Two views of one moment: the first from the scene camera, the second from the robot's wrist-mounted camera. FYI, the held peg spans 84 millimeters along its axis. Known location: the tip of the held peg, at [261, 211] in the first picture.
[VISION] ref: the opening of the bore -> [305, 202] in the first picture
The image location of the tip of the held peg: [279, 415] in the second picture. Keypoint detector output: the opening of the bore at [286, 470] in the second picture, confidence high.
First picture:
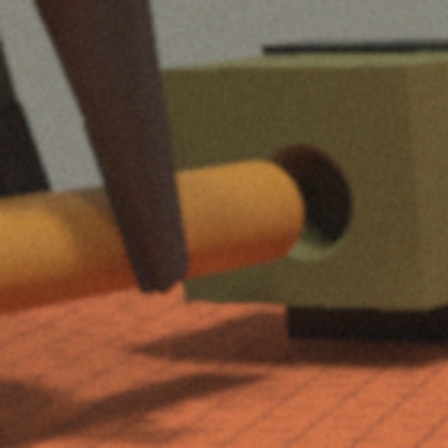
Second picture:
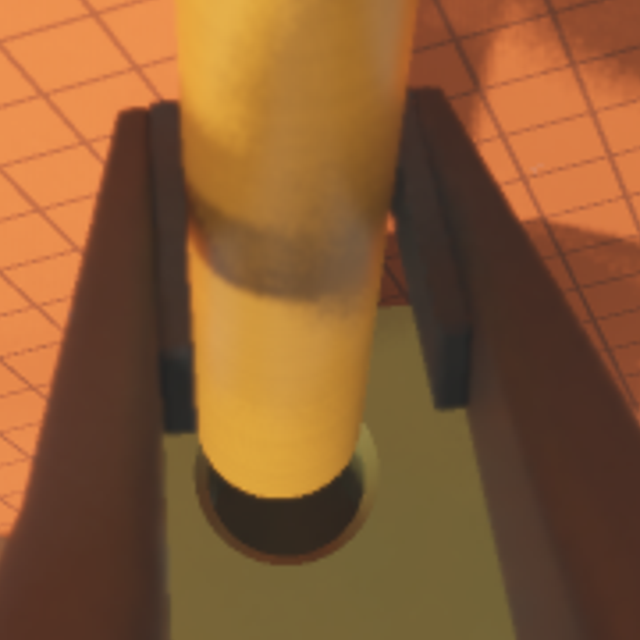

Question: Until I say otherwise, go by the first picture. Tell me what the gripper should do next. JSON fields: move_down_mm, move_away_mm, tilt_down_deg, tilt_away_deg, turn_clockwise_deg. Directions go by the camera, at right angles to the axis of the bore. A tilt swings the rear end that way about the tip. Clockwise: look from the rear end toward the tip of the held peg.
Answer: {"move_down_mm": 0.0, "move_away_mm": 1.0, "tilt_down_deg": 1, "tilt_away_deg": 0, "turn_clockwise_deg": 0}
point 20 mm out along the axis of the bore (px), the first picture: [238, 216]
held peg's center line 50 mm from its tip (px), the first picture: [75, 244]
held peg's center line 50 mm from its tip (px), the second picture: [290, 149]
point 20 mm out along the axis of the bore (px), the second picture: [290, 389]
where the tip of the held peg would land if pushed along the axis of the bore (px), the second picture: [277, 472]
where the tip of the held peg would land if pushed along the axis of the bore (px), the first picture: [310, 201]
